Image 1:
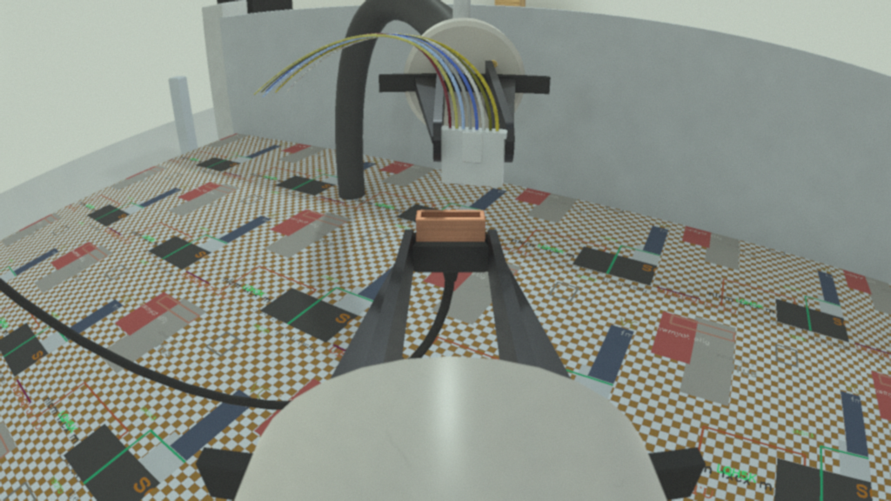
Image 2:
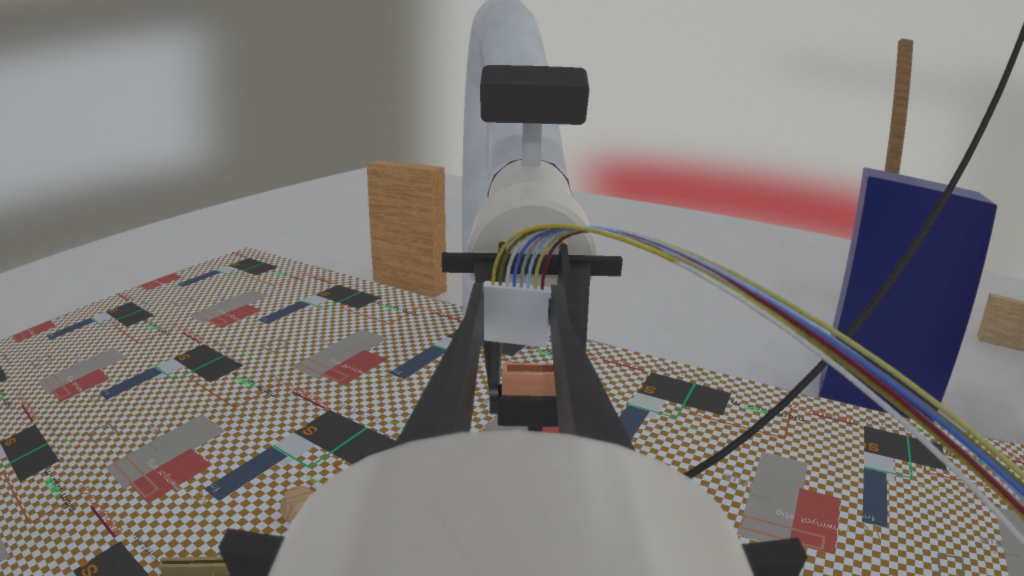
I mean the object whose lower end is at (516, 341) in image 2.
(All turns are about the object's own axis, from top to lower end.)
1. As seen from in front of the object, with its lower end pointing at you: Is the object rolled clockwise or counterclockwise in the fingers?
counterclockwise
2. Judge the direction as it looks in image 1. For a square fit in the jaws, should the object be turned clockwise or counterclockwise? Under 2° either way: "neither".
counterclockwise
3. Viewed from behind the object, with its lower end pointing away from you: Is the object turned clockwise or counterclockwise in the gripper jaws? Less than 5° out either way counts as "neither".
clockwise
